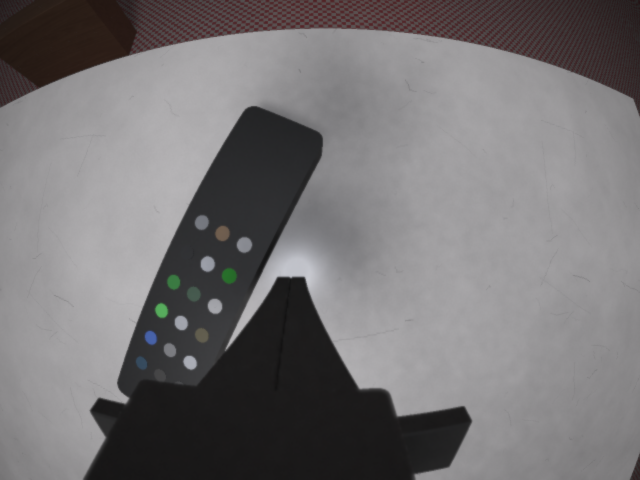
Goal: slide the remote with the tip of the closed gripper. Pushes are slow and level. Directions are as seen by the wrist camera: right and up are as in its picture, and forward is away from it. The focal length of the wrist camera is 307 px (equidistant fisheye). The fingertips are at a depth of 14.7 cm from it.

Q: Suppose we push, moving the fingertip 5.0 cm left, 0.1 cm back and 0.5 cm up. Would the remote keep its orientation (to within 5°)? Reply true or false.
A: true

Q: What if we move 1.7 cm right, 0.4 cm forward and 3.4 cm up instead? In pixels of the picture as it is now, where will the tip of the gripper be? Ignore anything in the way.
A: (327, 213)

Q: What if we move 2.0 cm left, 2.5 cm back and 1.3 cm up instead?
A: (236, 260)

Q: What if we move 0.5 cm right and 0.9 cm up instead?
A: (301, 265)

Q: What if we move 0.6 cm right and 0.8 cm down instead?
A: (303, 299)
